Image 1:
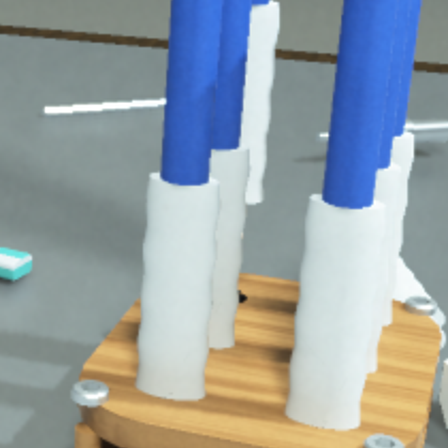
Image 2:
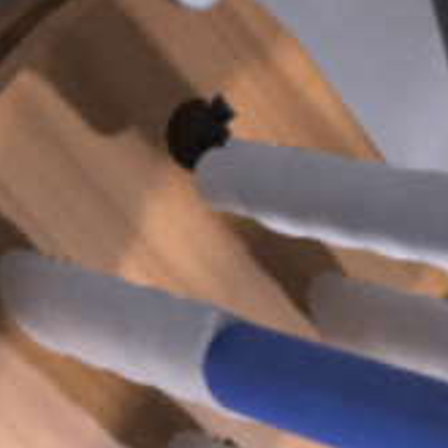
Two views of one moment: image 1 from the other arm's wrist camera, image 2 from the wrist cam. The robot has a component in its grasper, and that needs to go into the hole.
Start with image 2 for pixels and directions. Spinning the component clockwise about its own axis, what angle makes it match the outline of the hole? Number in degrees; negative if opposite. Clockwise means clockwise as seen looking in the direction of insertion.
22

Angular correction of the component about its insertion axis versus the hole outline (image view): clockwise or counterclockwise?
clockwise

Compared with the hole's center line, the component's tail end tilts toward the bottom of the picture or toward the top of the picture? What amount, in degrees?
0 degrees

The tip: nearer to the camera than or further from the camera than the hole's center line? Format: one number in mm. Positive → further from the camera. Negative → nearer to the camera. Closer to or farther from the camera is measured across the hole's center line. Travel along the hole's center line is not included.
-3.4

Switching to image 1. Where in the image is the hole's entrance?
(229, 296)

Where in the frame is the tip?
(226, 254)

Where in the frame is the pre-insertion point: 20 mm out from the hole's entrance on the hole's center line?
(236, 209)

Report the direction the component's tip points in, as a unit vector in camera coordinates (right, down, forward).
[-0.04, 0.93, 0.36]

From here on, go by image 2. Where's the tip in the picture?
(219, 178)

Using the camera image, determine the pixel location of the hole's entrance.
(198, 135)

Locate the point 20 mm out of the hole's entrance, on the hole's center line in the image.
(298, 151)

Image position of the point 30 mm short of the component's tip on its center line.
(387, 210)

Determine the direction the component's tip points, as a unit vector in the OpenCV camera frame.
[-0.59, -0.25, 0.77]

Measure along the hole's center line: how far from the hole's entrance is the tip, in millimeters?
11.7 mm

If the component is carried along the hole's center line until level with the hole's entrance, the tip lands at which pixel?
(164, 167)

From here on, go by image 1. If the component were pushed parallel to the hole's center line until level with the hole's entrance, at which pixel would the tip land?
(222, 305)

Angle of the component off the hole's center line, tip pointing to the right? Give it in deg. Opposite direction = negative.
0

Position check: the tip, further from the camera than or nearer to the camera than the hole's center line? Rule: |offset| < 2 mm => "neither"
nearer

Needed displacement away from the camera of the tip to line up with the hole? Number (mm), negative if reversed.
5.0
